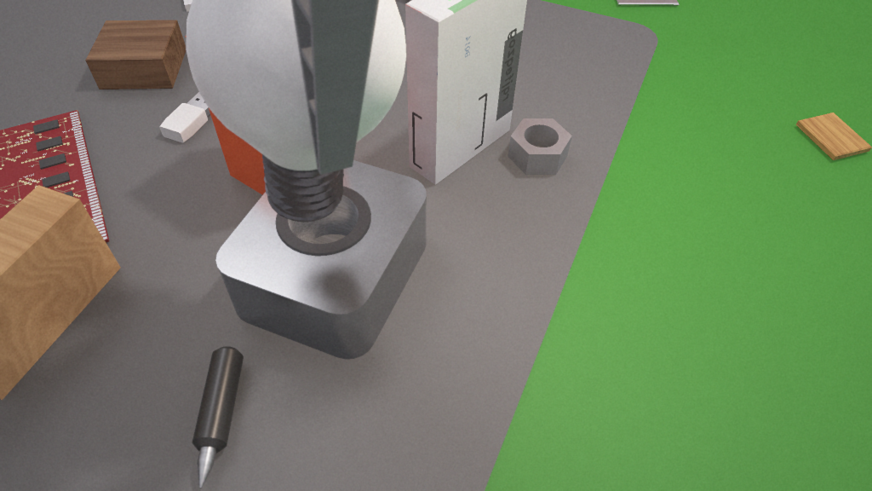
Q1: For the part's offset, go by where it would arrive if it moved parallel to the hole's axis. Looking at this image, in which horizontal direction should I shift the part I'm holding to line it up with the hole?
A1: To the right.
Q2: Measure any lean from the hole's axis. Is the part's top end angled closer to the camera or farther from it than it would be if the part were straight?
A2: It's angled closer to the camera.
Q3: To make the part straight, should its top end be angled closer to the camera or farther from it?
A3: It should be angled farther from the camera.
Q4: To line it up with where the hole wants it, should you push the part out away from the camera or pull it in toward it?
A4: Push out
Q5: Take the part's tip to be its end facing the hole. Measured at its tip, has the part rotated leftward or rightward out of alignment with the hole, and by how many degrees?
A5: Leftward, 6°
